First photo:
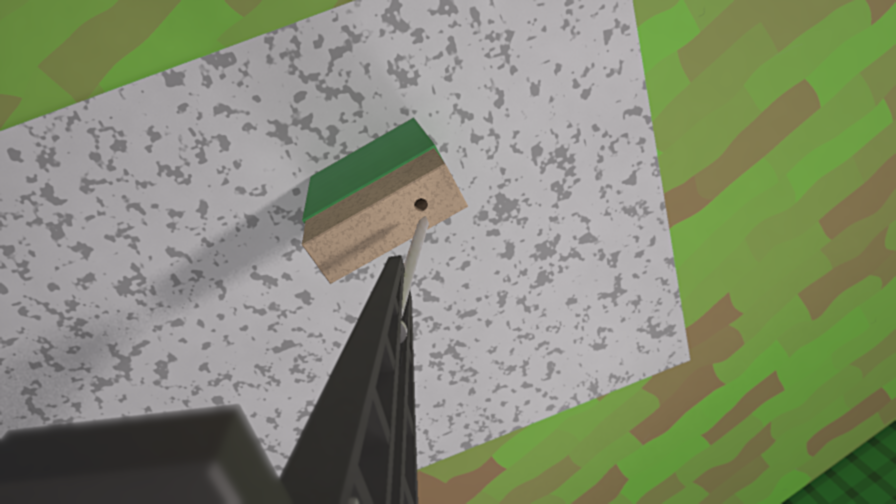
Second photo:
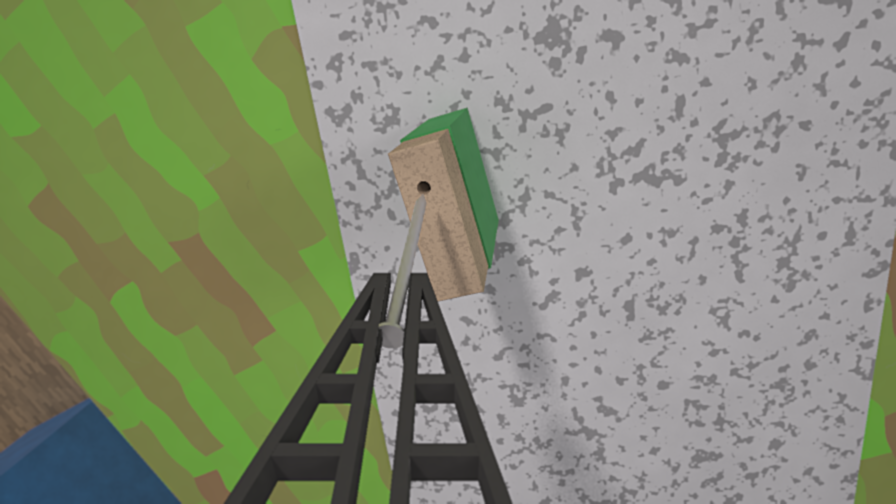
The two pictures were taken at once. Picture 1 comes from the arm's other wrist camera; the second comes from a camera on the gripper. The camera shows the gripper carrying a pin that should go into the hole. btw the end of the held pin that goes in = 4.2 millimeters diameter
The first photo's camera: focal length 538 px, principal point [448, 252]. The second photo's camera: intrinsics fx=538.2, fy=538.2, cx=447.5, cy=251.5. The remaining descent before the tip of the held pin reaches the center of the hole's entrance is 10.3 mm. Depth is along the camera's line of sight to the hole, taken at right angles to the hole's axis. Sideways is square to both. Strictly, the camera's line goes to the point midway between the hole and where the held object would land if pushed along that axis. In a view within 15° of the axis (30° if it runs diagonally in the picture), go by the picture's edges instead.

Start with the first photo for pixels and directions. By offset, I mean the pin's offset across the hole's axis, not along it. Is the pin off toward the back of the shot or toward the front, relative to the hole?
Toward the back
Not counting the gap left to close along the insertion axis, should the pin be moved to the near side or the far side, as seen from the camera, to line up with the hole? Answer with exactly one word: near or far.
near
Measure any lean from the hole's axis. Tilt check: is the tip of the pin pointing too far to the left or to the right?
right
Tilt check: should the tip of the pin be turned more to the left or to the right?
left
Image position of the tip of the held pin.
[425, 216]
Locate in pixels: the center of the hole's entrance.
[421, 204]
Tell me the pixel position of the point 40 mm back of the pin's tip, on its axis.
[409, 267]
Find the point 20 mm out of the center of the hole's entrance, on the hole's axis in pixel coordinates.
[428, 221]
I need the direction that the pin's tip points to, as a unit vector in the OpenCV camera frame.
[0.09, -0.48, 0.87]
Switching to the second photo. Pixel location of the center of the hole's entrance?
[423, 187]
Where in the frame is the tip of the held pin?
[423, 194]
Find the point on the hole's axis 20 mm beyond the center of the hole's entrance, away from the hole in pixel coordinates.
[414, 201]
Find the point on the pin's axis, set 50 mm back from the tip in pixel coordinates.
[403, 278]
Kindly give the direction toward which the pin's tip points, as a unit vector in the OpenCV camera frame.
[0.09, -0.61, 0.79]
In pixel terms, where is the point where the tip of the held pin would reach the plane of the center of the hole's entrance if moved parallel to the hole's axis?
[427, 188]
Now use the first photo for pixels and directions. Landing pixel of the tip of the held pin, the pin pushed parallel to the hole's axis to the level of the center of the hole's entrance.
[421, 208]
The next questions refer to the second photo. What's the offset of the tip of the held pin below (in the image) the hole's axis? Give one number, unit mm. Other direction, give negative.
0
